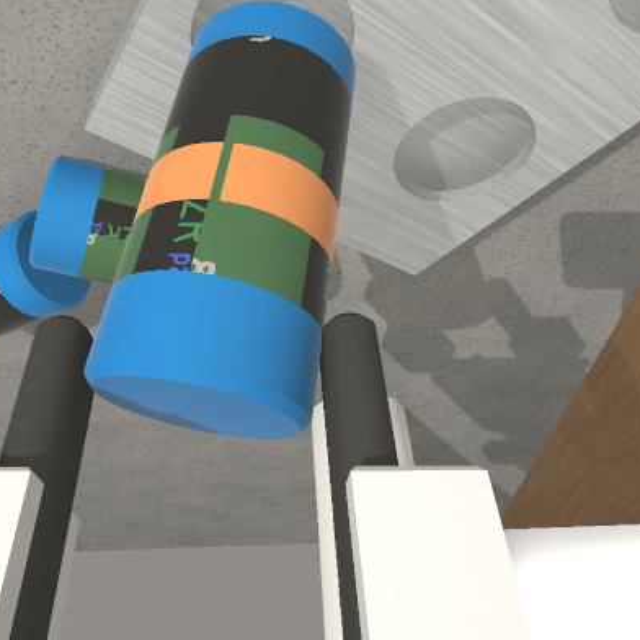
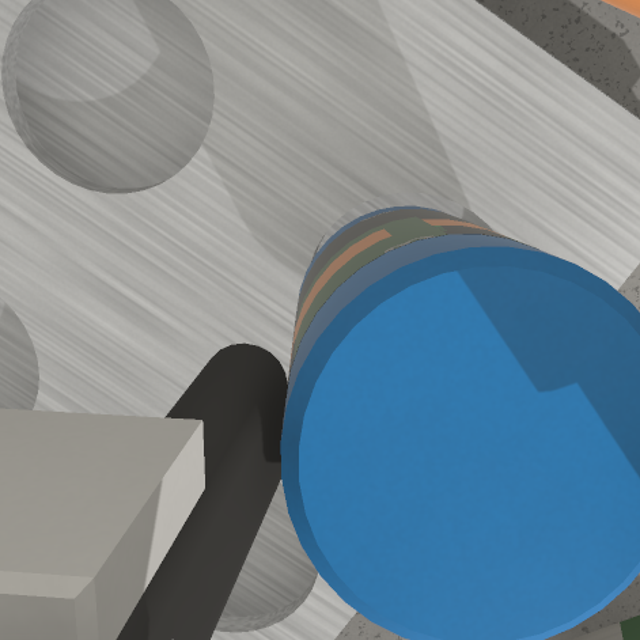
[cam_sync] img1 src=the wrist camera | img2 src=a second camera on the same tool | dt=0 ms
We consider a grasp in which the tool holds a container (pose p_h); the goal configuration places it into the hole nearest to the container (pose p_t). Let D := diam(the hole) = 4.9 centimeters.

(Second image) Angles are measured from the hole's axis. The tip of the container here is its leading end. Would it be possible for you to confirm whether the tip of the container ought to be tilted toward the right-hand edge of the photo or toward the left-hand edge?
It ought to be tilted toward the right-hand edge.
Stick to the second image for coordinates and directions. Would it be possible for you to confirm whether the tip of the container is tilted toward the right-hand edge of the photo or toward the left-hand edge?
It is tilted toward the left-hand edge.
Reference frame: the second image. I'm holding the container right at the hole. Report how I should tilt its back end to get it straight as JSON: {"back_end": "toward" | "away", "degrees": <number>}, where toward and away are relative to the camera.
{"back_end": "away", "degrees": 12}
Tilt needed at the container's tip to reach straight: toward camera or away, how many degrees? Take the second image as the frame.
Toward, 12°
